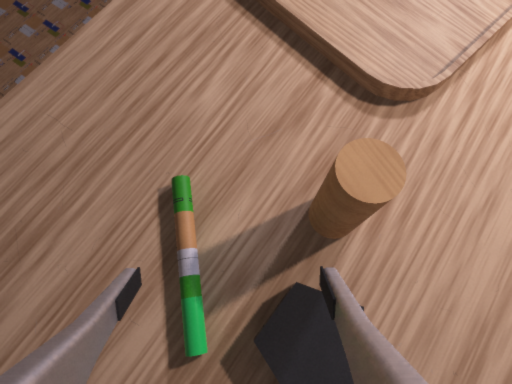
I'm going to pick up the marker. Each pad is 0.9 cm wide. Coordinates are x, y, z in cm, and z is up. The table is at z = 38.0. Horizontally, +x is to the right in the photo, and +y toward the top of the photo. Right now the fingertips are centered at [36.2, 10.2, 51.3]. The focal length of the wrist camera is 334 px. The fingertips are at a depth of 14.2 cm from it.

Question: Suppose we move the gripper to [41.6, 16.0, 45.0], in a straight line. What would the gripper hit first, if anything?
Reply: The wooden cylinder

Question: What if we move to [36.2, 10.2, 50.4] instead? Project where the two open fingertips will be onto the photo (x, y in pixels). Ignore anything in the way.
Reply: [147, 278] and [316, 278]

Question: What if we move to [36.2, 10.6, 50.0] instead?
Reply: [151, 270] and [313, 269]
